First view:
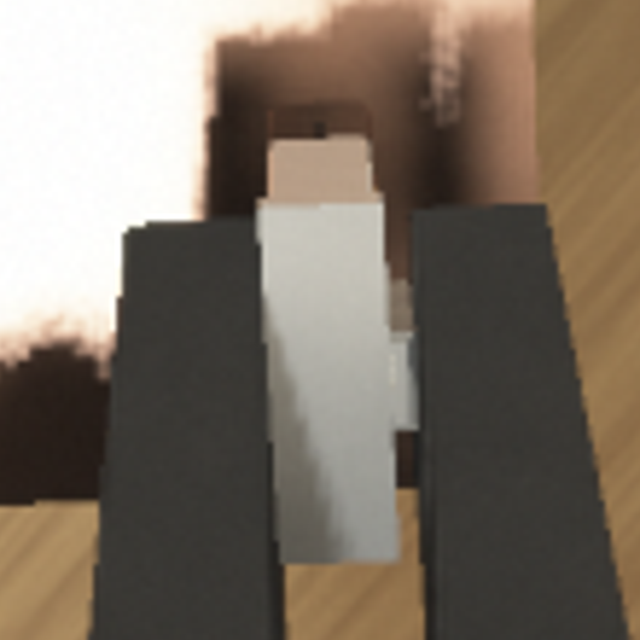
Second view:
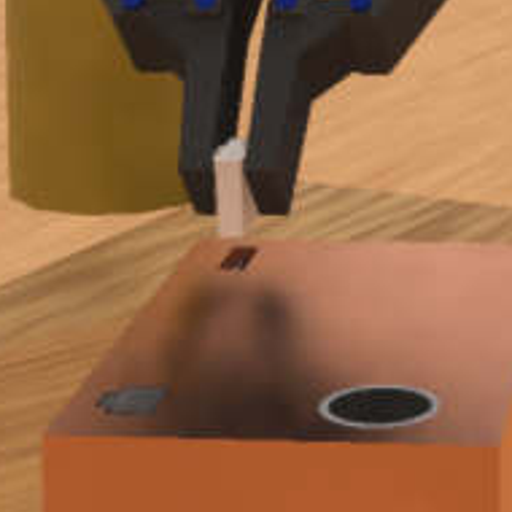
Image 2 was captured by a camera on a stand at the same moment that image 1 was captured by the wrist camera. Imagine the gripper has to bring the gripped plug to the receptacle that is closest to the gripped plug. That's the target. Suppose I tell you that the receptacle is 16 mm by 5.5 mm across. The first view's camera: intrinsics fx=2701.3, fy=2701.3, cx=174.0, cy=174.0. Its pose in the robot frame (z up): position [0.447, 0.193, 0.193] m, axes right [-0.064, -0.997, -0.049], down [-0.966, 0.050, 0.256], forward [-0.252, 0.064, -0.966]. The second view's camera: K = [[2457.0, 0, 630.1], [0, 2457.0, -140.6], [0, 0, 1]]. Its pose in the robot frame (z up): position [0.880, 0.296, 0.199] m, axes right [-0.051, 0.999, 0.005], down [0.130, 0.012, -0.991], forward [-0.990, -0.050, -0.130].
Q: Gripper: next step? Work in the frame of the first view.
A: It's lined up and straight, so guide it straight in.
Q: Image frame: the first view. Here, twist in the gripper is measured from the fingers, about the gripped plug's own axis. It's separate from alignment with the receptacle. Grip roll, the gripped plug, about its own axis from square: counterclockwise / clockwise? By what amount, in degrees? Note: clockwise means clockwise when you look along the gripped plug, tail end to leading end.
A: 0°
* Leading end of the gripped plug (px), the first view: [326, 285]
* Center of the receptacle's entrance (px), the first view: [325, 249]
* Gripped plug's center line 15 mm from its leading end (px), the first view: [329, 380]
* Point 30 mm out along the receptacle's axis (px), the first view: [329, 448]
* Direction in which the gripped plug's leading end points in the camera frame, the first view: [0.04, -0.25, 0.97]
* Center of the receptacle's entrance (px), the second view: [238, 258]
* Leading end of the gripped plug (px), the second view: [238, 226]
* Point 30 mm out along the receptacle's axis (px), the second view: [236, 111]
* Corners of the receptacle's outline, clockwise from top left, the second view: [233, 246], [260, 247], [244, 270], [216, 269]
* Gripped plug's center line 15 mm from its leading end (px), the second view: [236, 153]
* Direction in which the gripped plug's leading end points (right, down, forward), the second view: [0.00, 0.99, 0.14]
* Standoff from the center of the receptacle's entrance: 6.5 mm
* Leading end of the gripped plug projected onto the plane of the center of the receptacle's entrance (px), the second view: [238, 258]
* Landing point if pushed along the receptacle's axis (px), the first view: [325, 249]
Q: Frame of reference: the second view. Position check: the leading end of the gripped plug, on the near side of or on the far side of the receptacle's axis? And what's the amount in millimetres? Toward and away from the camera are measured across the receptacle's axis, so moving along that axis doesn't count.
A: 0.0 mm
